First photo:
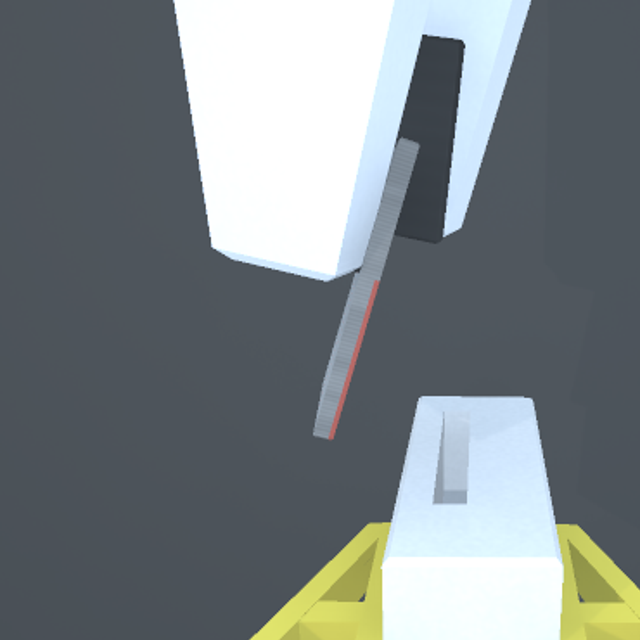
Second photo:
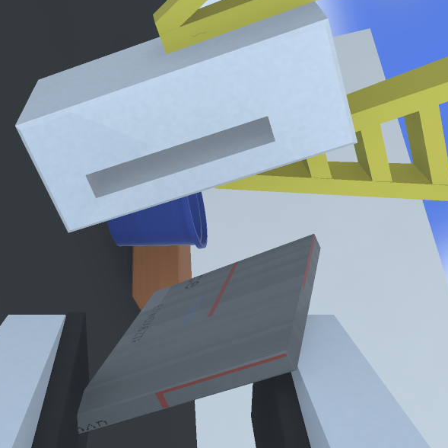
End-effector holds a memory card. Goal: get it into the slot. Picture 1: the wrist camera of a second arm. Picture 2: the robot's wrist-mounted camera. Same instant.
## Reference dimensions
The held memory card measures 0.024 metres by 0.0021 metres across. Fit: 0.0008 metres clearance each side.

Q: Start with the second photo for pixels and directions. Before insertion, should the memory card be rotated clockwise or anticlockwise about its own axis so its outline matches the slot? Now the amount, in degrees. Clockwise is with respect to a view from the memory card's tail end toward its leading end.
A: 9 deg clockwise
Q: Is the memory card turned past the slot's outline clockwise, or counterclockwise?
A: counterclockwise
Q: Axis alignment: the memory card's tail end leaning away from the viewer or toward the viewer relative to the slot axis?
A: toward
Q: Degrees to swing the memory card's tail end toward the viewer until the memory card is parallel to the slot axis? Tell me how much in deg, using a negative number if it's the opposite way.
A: -13
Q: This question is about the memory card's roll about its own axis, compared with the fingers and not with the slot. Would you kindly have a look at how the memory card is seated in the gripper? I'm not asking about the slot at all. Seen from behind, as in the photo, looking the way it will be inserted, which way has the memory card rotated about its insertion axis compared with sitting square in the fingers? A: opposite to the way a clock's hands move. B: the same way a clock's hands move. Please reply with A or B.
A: A
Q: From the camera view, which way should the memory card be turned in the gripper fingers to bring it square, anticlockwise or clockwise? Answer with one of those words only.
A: clockwise
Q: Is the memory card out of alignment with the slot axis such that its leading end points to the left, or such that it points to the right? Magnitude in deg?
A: 14 deg right
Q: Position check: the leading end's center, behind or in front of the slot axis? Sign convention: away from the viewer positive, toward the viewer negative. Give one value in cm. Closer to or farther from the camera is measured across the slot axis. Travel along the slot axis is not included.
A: 1.42
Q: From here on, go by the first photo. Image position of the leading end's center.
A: (327, 408)
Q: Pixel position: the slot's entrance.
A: (454, 451)
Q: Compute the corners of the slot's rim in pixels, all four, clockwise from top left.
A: (444, 410), (470, 411), (466, 504), (432, 504)
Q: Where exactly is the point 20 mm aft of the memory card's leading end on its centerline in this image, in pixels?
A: (373, 249)
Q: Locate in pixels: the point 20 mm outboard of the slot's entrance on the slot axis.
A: (455, 298)
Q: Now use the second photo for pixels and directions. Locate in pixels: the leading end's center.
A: (234, 270)
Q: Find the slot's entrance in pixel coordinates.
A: (179, 158)
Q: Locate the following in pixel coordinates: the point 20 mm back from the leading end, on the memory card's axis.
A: (201, 337)
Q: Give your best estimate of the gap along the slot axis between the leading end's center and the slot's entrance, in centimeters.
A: 0.67
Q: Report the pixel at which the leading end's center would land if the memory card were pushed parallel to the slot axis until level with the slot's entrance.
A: (230, 244)
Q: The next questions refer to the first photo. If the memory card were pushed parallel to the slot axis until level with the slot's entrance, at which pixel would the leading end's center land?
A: (329, 459)
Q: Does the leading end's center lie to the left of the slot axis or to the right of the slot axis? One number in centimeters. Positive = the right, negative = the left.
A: -1.54
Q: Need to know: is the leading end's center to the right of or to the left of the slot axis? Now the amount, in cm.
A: 1.54 cm left
